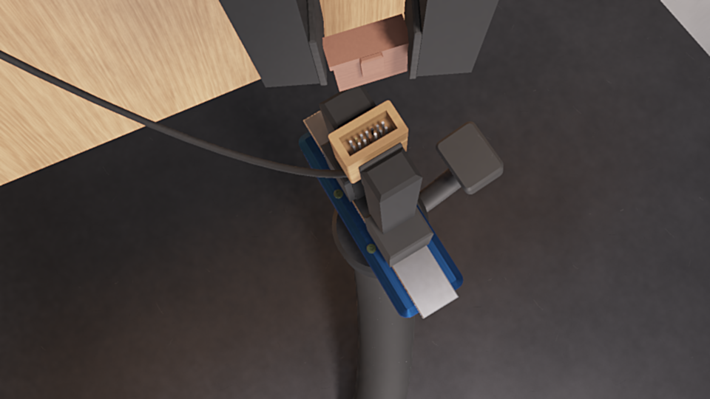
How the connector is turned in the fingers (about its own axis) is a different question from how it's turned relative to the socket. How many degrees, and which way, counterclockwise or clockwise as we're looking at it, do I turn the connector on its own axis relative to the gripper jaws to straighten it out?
13 degrees clockwise

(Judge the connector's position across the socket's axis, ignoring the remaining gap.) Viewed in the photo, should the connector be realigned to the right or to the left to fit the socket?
Left

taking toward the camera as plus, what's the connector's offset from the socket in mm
-2 mm

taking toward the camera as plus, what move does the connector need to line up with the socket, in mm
+2 mm

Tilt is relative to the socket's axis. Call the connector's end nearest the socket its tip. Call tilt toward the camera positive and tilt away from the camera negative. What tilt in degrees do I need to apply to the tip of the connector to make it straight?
+2°

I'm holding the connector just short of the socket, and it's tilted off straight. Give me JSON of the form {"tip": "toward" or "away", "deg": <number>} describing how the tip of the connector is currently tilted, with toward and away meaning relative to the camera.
{"tip": "away", "deg": 2}

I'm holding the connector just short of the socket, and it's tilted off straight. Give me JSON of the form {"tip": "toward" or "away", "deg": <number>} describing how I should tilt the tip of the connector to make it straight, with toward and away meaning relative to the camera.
{"tip": "toward", "deg": 2}

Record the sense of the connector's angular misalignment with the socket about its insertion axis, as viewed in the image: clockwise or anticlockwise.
clockwise

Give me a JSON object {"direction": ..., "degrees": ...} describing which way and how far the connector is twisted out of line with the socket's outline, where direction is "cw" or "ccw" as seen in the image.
{"direction": "cw", "degrees": 14}

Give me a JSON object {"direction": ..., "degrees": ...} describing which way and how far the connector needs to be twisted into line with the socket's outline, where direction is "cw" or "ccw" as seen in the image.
{"direction": "ccw", "degrees": 14}
